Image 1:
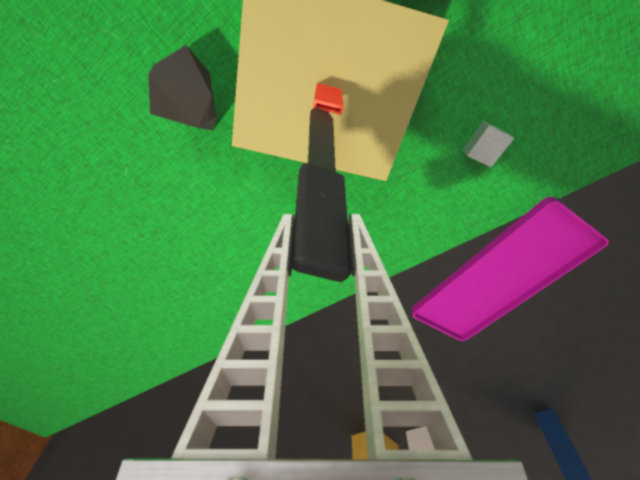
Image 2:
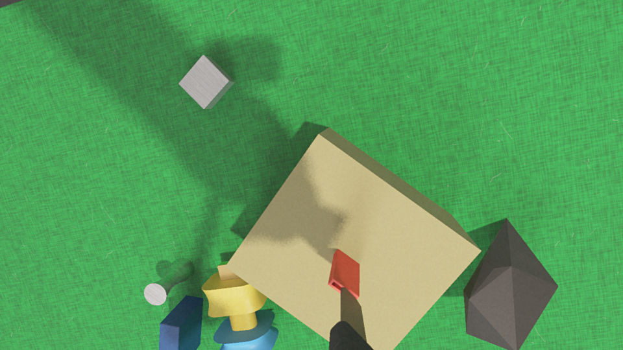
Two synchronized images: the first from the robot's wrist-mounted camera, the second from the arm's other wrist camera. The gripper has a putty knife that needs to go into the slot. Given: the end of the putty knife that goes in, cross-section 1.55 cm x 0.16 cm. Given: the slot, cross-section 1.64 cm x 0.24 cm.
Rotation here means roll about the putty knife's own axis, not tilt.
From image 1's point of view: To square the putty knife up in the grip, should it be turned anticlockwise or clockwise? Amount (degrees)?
Anticlockwise, 22.3 degrees
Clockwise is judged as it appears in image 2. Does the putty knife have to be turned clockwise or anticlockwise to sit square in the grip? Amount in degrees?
Anticlockwise, 22.3 degrees
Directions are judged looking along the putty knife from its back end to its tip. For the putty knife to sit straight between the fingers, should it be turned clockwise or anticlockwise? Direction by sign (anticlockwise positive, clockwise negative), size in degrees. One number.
+22.3
